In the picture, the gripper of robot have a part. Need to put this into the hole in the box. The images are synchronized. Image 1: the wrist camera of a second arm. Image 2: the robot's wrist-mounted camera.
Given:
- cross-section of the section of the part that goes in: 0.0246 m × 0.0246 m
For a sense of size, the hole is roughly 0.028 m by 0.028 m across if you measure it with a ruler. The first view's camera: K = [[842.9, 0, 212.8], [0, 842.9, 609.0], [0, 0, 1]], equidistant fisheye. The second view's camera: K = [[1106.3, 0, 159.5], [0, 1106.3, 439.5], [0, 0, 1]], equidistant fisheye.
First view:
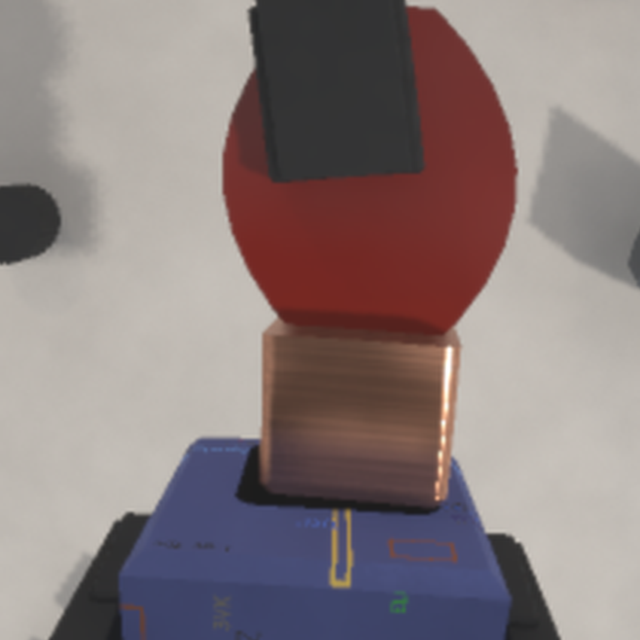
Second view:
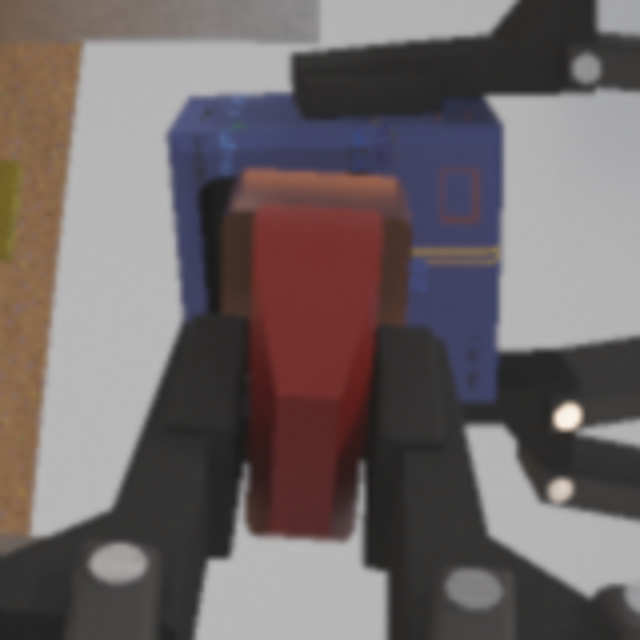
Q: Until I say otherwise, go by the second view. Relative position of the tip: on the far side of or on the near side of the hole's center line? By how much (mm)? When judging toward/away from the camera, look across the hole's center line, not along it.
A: Near side, 3.1 mm
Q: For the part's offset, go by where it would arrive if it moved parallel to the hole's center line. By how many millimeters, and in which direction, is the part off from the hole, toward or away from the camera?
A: 3.1 mm toward the camera
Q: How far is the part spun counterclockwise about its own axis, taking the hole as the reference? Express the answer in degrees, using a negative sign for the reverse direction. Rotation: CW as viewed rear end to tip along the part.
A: -5
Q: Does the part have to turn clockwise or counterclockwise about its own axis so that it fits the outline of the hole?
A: Counterclockwise
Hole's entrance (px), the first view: (337, 474)
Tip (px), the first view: (357, 471)
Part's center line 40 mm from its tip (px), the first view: (370, 185)
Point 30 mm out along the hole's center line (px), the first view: (347, 270)
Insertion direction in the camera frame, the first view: [0.00, 0.88, 0.48]
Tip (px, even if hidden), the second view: (317, 250)
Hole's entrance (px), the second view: (294, 262)
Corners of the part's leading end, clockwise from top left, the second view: (240, 171), (400, 180), (388, 326), (237, 317)
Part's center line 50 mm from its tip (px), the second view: (308, 402)
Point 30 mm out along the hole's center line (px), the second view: (285, 343)
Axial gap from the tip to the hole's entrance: 2.0 mm
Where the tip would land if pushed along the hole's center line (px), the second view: (317, 245)
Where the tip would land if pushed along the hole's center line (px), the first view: (356, 484)
